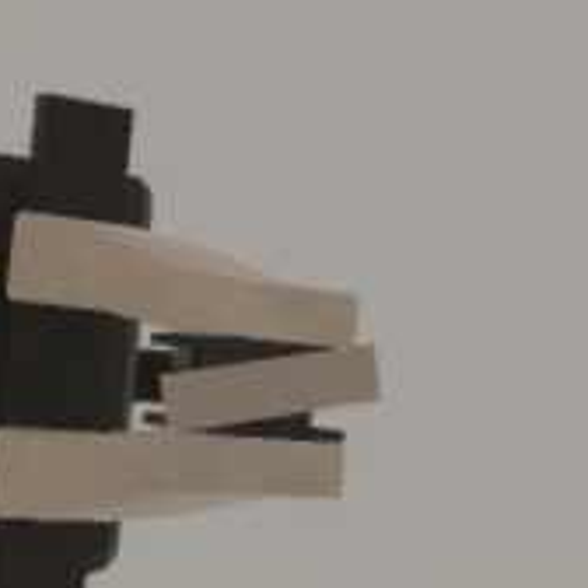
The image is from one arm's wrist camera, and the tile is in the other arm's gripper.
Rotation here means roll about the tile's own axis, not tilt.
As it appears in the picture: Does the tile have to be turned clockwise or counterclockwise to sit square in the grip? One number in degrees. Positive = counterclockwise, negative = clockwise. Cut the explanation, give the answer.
-14.1

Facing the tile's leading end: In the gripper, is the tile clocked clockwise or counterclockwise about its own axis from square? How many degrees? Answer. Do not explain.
counterclockwise, 14.1 deg

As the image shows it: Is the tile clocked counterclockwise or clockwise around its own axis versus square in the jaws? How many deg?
counterclockwise, 14.1 deg

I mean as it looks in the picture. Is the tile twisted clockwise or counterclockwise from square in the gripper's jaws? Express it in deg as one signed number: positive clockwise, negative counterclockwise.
-14.1

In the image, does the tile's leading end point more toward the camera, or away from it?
toward
